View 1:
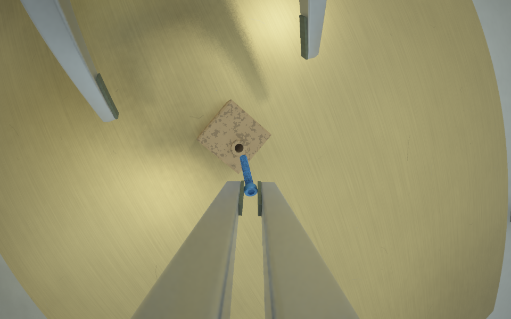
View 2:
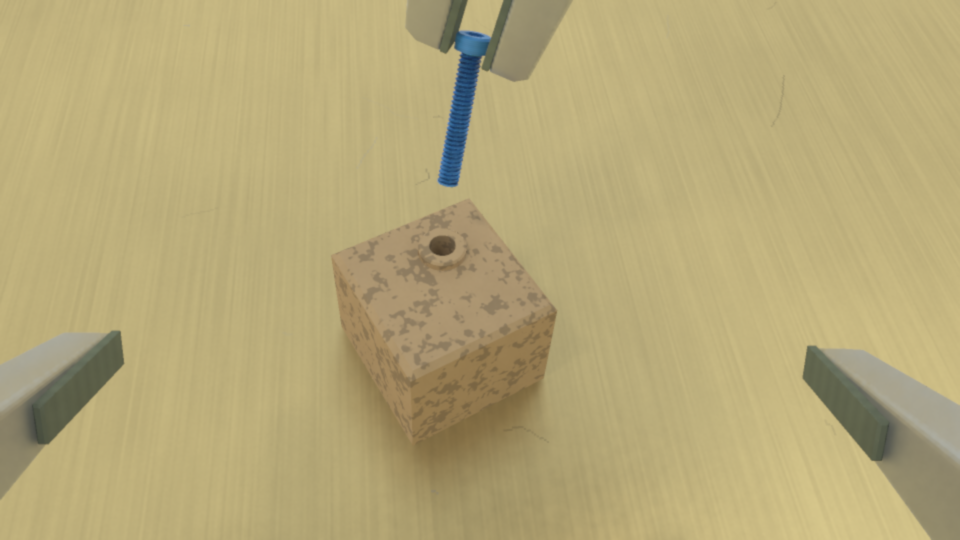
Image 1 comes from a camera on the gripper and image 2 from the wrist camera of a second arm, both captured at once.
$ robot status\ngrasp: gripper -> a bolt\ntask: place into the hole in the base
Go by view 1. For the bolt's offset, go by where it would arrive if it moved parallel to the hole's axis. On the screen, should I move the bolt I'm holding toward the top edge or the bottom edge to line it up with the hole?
top
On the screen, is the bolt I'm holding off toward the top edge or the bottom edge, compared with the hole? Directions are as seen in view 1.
bottom
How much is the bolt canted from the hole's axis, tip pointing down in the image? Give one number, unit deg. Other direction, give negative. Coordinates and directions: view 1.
-27
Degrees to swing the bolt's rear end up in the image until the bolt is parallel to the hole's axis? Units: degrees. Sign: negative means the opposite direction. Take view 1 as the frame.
27
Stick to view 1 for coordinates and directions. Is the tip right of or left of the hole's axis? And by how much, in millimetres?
right, 0.4 mm
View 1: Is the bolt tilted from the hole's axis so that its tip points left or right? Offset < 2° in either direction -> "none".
none
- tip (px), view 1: (243, 157)
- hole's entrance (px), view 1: (239, 148)
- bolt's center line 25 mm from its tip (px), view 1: (250, 189)
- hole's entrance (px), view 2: (442, 245)
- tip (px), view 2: (447, 183)
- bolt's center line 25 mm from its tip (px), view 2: (472, 46)
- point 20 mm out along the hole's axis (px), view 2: (443, 172)
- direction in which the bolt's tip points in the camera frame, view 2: [-0.19, 0.88, 0.43]
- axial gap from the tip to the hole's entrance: 13.6 mm
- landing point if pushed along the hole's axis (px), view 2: (446, 231)
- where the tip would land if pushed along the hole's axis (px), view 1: (239, 154)
